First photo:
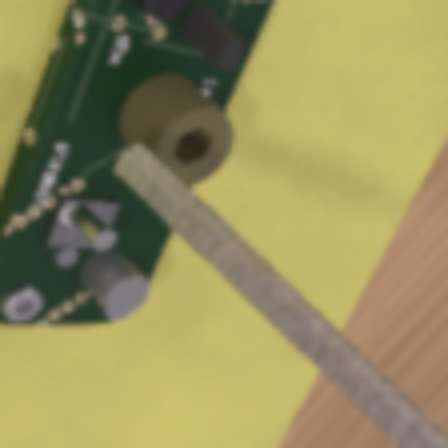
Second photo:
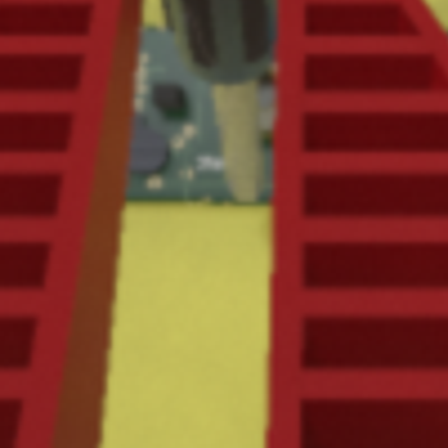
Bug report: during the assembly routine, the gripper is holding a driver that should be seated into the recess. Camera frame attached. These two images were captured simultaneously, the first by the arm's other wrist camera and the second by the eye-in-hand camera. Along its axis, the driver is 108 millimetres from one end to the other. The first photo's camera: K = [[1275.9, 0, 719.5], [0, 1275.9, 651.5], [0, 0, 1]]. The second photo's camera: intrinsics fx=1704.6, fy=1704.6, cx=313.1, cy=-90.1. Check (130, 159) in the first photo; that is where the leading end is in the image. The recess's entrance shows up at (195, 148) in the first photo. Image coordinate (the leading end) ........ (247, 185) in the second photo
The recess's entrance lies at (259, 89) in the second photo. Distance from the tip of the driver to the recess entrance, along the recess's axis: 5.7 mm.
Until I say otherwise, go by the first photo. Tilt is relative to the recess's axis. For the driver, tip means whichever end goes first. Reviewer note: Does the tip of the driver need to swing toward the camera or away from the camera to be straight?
The tip needs to swing 10.0° away from the camera.
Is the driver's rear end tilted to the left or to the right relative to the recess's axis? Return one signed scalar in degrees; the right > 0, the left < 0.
1.4
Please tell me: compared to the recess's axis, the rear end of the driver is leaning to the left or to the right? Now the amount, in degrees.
1.4° right
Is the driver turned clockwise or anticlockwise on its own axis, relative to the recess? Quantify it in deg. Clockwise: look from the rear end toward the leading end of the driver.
Hard to tell from this view: probably between 16.0° clockwise and 13.0° anticlockwise. I'd look again from closer, or from another side.
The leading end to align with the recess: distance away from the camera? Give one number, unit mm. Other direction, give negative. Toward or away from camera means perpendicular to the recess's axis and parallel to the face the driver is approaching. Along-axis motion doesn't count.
13.8
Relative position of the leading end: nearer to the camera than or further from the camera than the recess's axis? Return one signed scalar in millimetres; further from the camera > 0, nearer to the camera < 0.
-13.8
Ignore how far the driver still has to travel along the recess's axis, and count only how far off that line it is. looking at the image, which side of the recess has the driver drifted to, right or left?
left
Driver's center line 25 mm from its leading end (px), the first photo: (267, 291)
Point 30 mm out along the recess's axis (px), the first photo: (331, 285)
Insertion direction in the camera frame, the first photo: [-0.70, -0.70, 0.16]
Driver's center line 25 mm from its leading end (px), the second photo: (240, 132)
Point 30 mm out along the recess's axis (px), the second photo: (237, 49)
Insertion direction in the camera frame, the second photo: [0.07, 0.28, 0.96]
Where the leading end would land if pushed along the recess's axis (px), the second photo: (251, 190)
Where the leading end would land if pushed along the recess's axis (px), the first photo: (103, 131)
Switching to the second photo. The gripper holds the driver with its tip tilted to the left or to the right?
The tip is tilted to the left.
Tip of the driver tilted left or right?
Left
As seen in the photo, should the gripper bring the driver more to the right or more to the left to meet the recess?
It should bring it more to the right.
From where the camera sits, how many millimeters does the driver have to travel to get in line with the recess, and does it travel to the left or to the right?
1.1 mm, to the right
